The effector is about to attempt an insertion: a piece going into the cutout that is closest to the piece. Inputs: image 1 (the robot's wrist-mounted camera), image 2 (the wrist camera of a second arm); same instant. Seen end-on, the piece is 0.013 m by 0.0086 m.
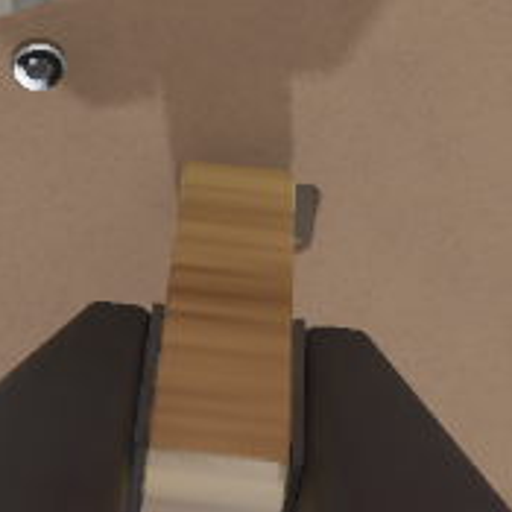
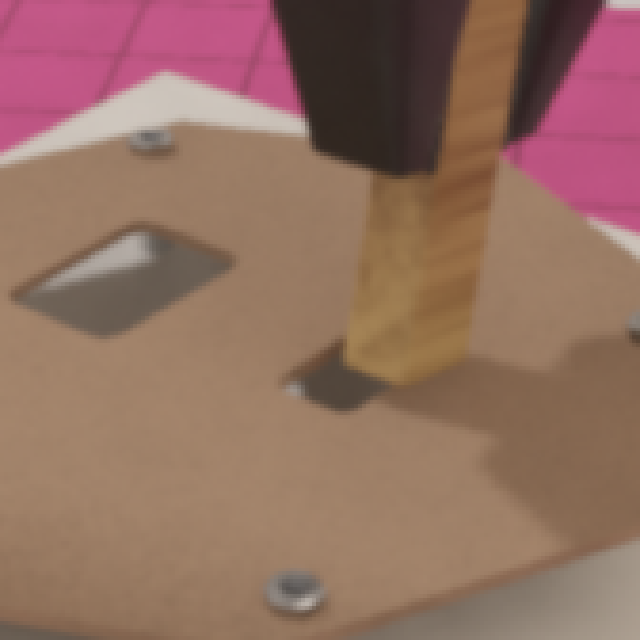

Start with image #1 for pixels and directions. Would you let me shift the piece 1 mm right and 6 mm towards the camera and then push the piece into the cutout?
No. That move goes the wrong way. Tilt the piece's rear end 12° right and 4° away from the camera, pivoting on its tip. Roll it 3° clockwise, as seen from its rear end. Move the piece 1 mm right and 6 mm away from the camera. Then slide it straight in.
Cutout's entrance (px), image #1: (256, 219)
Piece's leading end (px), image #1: (236, 193)
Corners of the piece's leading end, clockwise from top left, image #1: (184, 158), (296, 170), (287, 228), (178, 216)
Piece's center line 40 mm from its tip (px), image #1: (216, 459)
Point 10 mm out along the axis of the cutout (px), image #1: (271, 276)
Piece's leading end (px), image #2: (405, 362)
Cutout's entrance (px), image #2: (350, 371)
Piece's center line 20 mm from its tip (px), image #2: (431, 191)
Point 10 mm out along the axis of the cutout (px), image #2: (351, 294)
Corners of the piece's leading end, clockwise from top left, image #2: (340, 364), (405, 337), (468, 360), (404, 389)
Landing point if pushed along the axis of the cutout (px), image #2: (404, 373)
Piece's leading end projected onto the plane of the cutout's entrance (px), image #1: (234, 185)
